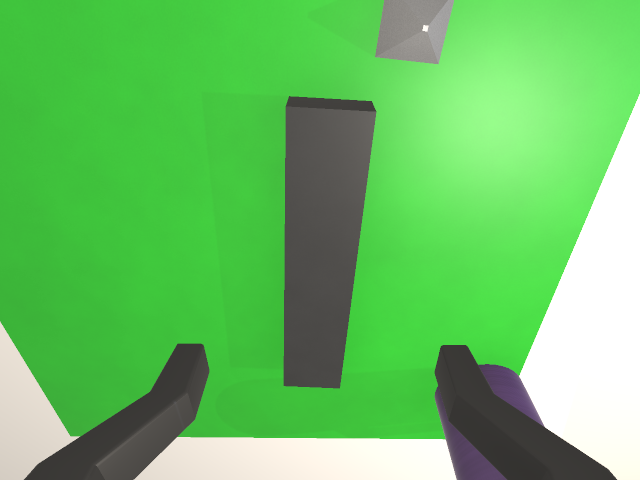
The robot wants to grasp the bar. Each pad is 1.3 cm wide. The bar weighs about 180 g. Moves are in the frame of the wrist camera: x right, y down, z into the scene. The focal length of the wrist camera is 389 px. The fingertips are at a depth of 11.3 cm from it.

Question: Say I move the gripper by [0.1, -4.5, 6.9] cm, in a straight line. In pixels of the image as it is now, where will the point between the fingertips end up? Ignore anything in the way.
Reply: [322, 218]

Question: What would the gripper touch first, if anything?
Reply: Nothing
